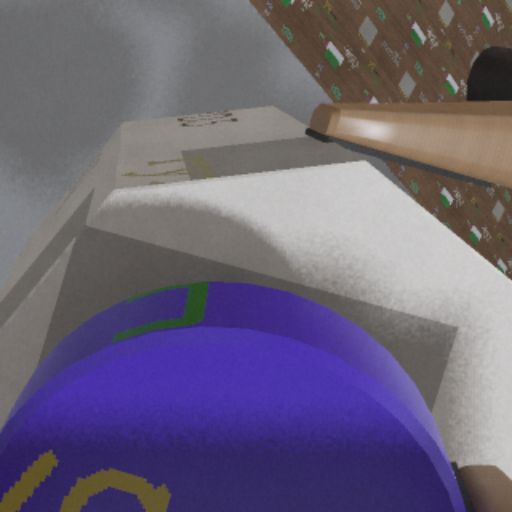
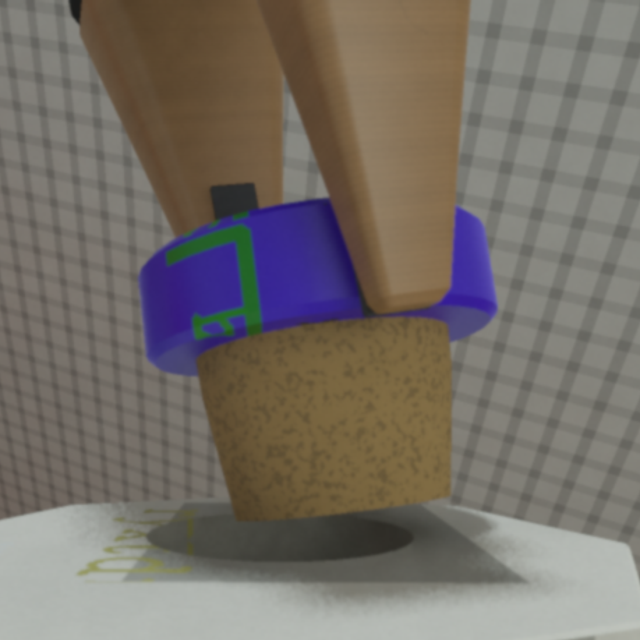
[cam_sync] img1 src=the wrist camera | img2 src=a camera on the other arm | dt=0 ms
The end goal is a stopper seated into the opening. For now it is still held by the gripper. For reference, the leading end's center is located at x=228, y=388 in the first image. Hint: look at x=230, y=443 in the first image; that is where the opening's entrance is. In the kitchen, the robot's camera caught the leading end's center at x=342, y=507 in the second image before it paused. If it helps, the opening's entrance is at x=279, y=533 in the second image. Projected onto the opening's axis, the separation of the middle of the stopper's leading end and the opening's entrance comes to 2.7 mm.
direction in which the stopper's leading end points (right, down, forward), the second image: [0.12, 0.98, -0.14]
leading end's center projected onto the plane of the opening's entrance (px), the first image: x=226, y=379
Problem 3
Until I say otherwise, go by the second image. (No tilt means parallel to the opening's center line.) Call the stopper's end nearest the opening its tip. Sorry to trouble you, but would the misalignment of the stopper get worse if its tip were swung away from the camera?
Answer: No
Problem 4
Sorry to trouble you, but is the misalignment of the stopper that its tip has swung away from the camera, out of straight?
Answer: No
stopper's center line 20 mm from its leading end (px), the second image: x=321, y=352
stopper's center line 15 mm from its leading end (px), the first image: x=223, y=458
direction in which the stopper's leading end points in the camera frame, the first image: [0.04, -0.15, 0.99]
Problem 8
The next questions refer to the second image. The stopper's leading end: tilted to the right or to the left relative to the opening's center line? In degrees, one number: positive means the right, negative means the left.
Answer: 7
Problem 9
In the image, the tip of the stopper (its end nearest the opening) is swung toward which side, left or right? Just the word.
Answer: right
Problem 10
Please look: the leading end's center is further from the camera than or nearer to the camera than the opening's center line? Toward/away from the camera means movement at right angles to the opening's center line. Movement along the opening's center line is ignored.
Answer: further
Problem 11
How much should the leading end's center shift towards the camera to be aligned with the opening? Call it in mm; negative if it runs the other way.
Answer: 3
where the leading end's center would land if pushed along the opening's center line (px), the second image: x=342, y=529
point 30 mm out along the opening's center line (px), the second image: x=279, y=289
